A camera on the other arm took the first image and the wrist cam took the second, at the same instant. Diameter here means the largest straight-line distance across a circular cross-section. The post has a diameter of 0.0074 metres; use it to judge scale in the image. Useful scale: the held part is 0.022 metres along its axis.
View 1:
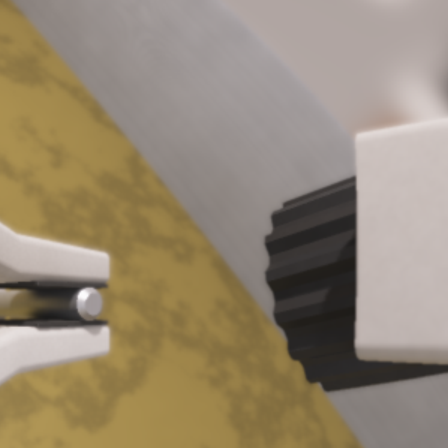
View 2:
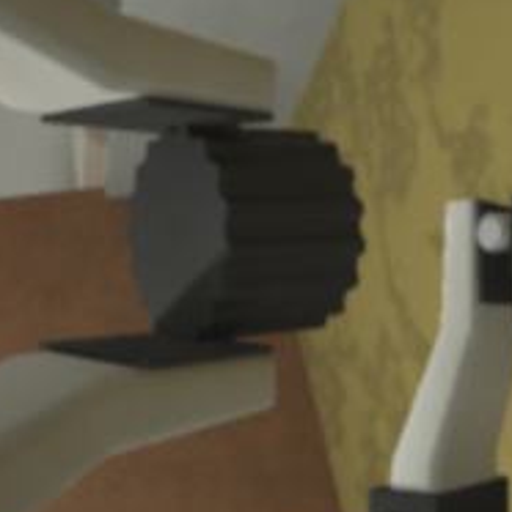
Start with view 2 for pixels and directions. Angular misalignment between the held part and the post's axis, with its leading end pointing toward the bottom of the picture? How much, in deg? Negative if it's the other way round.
-1.9

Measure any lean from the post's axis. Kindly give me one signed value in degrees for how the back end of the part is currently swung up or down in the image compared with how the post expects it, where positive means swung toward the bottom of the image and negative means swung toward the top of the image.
+1.9°

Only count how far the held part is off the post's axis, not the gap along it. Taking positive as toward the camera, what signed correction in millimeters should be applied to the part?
+1.5 mm

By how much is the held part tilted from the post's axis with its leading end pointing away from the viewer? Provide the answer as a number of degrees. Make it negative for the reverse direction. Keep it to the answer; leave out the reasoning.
-12.3
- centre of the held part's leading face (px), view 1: x=318, y=294
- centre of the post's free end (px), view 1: x=93, y=304
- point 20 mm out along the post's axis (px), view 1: x=158, y=304
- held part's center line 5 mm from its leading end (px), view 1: x=347, y=286
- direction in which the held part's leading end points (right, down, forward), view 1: [-0.74, 0.21, 0.64]
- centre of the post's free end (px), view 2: x=490, y=232
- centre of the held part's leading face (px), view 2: x=301, y=230
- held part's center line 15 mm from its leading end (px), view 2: x=214, y=233
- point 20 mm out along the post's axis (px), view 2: x=434, y=231
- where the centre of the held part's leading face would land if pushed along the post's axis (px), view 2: x=484, y=231
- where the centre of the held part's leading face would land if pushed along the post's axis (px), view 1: x=94, y=297
